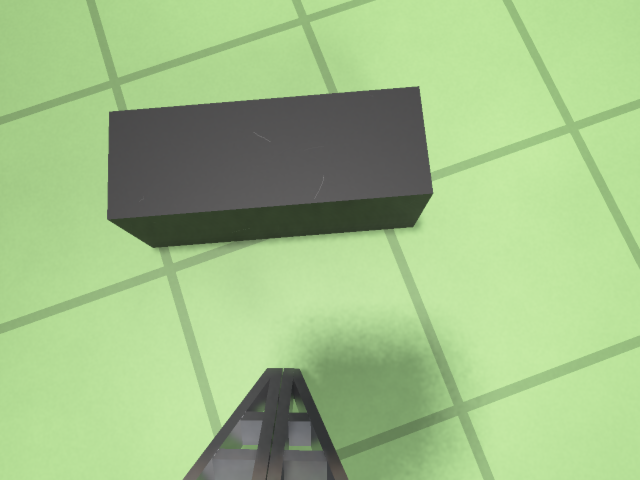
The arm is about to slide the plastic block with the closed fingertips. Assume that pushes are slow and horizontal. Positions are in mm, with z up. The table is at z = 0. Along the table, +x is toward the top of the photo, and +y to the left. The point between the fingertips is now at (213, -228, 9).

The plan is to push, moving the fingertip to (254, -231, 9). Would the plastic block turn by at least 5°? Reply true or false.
true

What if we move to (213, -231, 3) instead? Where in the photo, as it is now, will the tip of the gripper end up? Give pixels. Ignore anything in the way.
(300, 376)

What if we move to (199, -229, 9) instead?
(290, 454)
